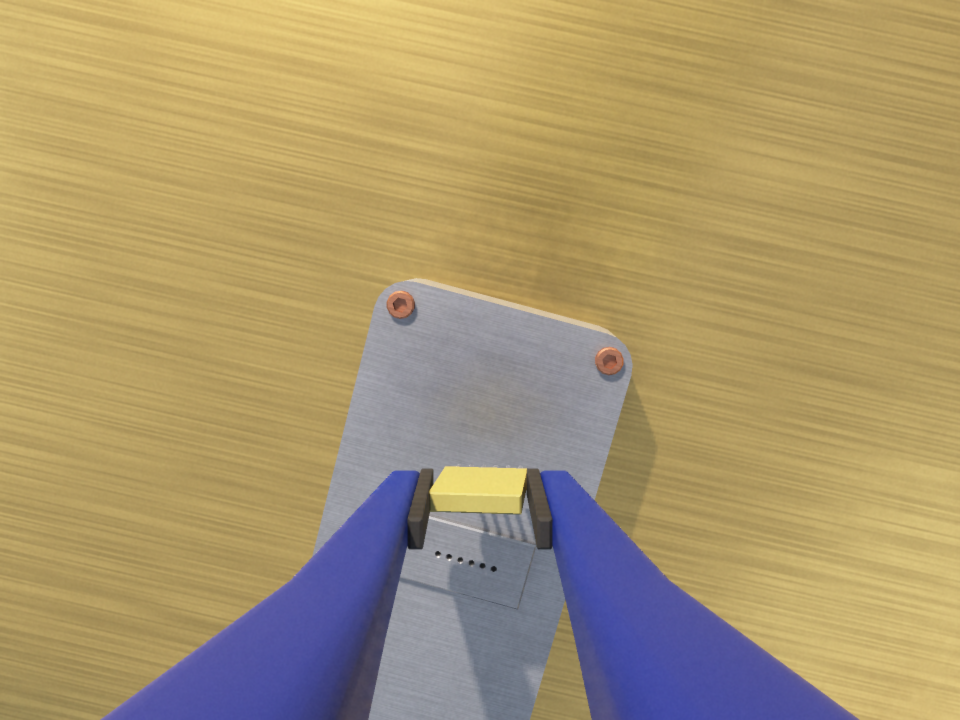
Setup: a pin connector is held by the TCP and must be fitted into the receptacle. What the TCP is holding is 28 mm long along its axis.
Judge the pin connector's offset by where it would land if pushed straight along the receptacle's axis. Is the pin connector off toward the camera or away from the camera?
toward the camera

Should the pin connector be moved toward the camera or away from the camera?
away from the camera

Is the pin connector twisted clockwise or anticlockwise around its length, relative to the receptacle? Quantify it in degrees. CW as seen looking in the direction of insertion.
anticlockwise, 14.9 degrees

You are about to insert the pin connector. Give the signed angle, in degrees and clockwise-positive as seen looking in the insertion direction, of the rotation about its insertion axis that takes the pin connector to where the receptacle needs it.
+14.9°

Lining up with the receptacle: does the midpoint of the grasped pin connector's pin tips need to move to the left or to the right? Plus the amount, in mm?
left, 2 mm

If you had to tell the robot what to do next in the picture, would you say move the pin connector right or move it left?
I'd say move it left.

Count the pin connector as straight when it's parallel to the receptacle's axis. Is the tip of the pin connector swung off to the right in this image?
Yes.
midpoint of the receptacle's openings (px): (465, 561)
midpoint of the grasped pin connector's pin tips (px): (489, 467)
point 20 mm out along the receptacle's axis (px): (459, 599)
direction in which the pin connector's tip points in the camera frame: [0.11, -0.10, 0.99]
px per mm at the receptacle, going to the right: 4.5
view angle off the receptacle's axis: 21.2 degrees
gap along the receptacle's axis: 8 mm
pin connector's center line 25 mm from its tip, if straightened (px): (484, 502)
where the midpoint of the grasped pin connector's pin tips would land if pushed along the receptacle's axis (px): (491, 457)
